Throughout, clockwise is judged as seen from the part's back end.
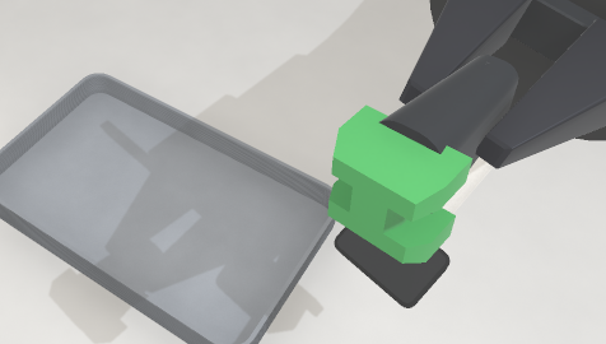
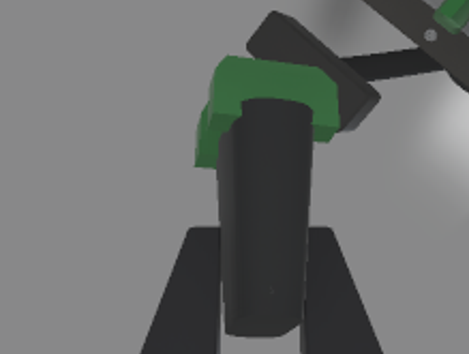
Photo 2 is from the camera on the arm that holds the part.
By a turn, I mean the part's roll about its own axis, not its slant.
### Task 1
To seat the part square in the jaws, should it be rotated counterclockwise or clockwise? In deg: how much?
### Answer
Counterclockwise, 12.5°
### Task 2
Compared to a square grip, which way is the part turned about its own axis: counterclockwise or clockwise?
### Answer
Clockwise
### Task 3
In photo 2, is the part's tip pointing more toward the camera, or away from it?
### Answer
Away
